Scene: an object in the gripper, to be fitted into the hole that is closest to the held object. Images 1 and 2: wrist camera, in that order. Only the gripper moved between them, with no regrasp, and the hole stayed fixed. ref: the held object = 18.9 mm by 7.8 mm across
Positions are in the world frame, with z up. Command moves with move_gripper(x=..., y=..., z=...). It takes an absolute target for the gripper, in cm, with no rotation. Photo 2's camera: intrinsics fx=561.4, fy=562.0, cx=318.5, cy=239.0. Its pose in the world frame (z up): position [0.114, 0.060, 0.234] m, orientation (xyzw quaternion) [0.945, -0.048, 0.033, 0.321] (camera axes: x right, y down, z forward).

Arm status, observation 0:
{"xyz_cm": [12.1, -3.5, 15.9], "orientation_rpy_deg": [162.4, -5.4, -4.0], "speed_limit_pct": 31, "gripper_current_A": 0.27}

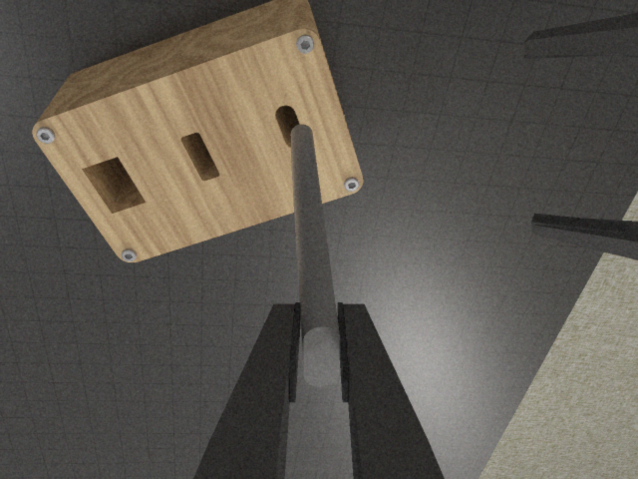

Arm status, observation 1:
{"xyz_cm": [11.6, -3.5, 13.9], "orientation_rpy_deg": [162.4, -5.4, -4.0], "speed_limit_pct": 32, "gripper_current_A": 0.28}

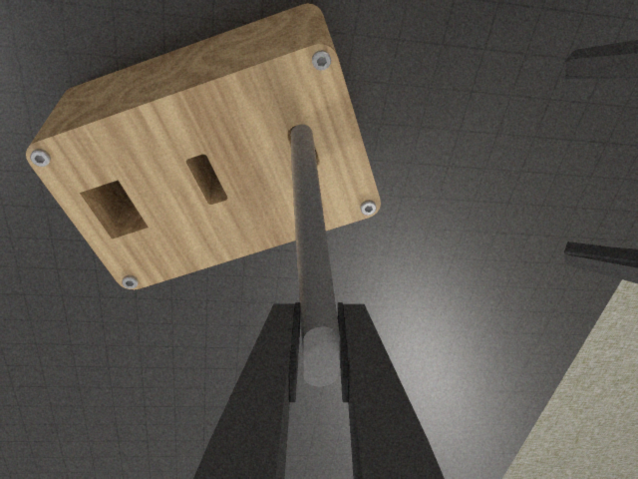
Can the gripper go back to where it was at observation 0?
move_gripper(x=12.1, y=-3.5, z=15.9)
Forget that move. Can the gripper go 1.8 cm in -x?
move_gripper(x=9.8, y=-3.5, z=13.9)
